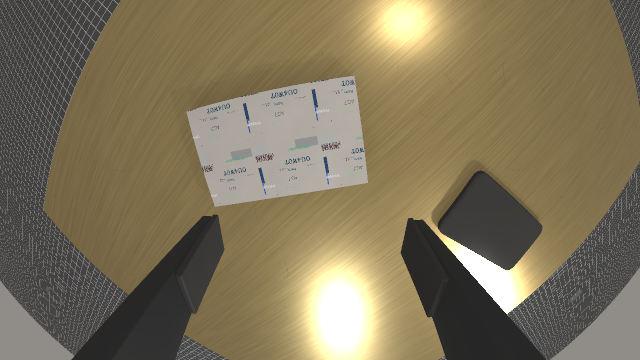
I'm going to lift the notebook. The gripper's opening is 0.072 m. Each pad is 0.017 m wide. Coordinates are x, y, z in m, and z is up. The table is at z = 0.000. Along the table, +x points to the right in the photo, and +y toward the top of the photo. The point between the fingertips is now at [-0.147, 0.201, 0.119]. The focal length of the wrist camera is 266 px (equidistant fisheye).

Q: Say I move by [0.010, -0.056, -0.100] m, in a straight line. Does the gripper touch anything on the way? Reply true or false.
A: false

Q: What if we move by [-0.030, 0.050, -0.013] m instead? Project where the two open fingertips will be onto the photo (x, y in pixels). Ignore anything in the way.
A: [152, 107] and [327, 101]

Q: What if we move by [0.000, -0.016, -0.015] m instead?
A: [236, 243] and [390, 246]

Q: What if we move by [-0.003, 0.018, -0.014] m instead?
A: [219, 176] and [393, 180]

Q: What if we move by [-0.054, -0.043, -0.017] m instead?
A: [161, 273] and [280, 286]

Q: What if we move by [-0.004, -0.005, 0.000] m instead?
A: [214, 243] and [392, 247]

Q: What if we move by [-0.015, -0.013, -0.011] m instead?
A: [204, 241] and [361, 246]

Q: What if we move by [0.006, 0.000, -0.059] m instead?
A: [263, 177] and [385, 179]

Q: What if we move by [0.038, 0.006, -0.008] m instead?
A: [317, 210] and [476, 209]
